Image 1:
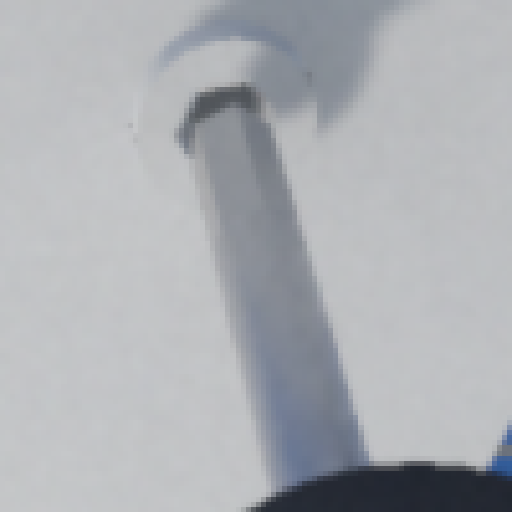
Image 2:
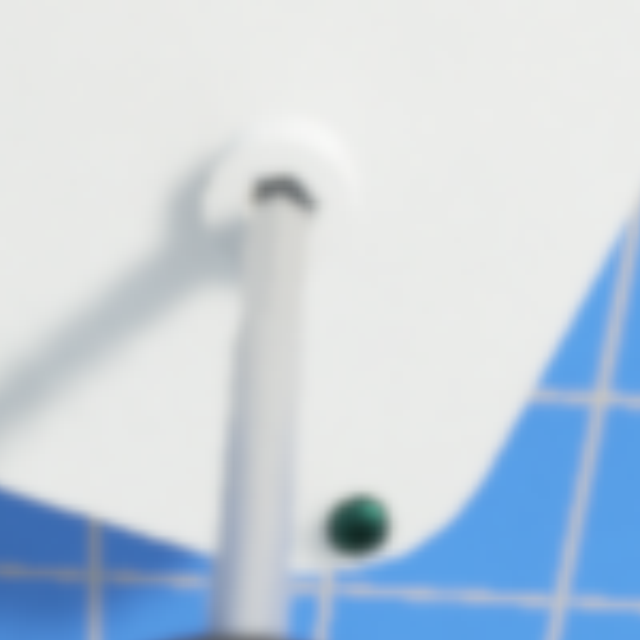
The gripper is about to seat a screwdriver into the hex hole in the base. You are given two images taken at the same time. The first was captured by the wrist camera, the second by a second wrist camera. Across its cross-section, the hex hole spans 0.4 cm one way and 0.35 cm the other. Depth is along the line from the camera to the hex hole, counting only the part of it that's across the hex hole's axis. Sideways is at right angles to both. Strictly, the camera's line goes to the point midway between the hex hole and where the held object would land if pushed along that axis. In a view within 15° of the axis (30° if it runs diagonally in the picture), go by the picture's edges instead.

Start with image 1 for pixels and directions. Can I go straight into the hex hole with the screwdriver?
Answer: No. Roll the screwdriver 18° clockwise, as seen from its tail end. Then guide it straight in.
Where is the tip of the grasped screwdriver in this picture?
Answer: (230, 142)
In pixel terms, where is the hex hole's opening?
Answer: (226, 127)
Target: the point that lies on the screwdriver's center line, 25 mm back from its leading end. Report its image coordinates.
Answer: (311, 445)
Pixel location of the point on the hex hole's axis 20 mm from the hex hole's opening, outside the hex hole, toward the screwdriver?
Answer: (288, 357)
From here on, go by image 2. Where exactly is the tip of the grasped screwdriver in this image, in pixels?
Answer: (277, 226)
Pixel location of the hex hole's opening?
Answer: (278, 209)
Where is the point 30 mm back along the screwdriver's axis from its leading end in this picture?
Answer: (247, 621)
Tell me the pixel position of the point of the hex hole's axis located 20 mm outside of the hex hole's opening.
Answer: (259, 459)
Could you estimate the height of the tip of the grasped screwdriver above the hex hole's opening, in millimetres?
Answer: 1.5 mm
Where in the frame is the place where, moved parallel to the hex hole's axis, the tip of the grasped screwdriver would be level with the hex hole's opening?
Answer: (279, 209)
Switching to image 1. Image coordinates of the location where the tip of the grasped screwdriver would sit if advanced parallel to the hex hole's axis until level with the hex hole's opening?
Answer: (226, 127)
